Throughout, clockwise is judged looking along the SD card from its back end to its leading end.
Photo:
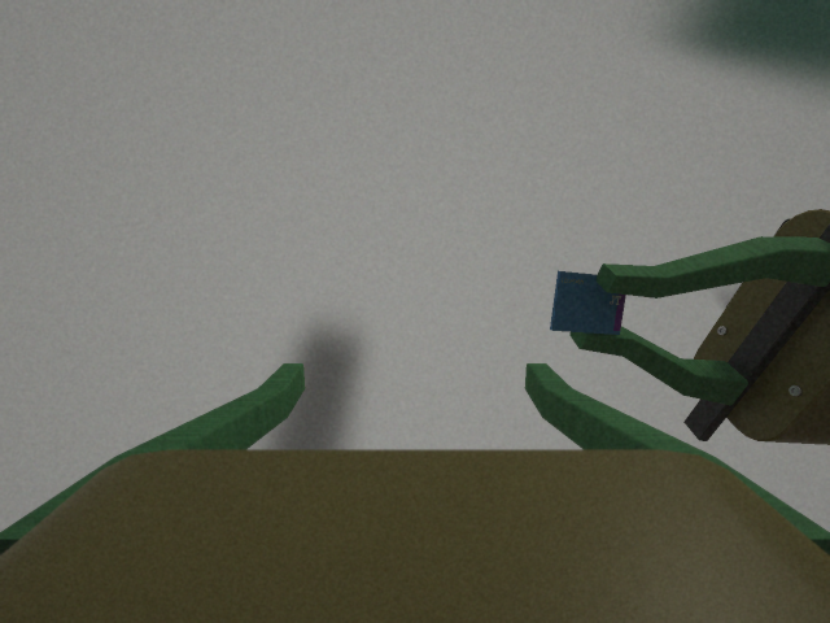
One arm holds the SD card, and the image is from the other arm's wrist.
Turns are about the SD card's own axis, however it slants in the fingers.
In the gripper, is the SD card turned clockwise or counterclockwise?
Clockwise
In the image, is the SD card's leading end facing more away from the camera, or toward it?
Toward
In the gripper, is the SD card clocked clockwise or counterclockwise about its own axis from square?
Clockwise
